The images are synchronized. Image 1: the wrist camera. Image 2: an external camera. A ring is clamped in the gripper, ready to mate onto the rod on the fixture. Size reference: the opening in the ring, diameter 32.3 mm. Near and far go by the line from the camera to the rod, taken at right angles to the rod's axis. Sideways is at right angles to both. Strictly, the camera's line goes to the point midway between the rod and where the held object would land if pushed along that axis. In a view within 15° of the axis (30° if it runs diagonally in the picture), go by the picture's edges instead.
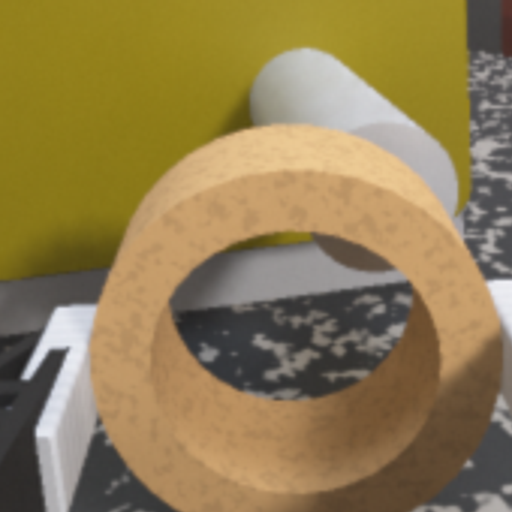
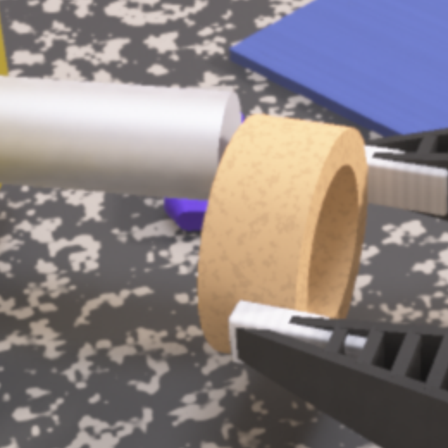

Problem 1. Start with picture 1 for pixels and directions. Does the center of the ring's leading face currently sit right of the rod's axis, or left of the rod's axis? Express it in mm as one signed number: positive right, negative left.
-16.9

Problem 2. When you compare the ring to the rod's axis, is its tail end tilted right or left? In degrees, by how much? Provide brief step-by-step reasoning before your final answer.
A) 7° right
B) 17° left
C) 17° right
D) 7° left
Leading end at (289, 291)
10 mm back along its center line: (292, 329)
If it were straight, that would be at (303, 328)
The difference has a component of 10.3 px left
At about 8.26 px/mm, that's 10.3 / 8.26 = 1.2 mm
Its tail end leans asin(1.2 / 10) = 7° that way, so its leading end points right
=> D

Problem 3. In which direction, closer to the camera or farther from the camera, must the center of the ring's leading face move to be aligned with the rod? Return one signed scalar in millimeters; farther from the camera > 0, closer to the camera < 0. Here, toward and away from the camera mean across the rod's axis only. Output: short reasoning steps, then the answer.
Picture 1: leading end at (289, 291), rod at (381, 198)
Picture 2: leading end at (240, 232), rod at (229, 147)
Let g be the gap along the axis, d the offset away from picture 1's camera, and s the offset to the right in picture 1
s ≈ -16.9 mm
In picture 1 it looks 2.1 mm out along the axis: 0.42 g + 0.89 d + 0.15 s = 2.1
In picture 2 it looks 3.2 mm out along the axis: 0.98 g + 0.17 d + 0.1 s = 3.2
Solving: g = 4.5 mm, d = 3.1 mm
=> -3.1
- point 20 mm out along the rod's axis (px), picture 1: (429, 257)
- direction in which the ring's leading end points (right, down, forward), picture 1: [0.02, -0.22, 0.97]
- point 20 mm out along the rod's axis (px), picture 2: (331, 154)
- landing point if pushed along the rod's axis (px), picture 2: (217, 230)
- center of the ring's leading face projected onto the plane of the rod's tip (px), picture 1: (284, 277)

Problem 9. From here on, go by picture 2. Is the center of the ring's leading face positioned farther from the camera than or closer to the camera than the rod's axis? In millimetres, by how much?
5.4 mm closer
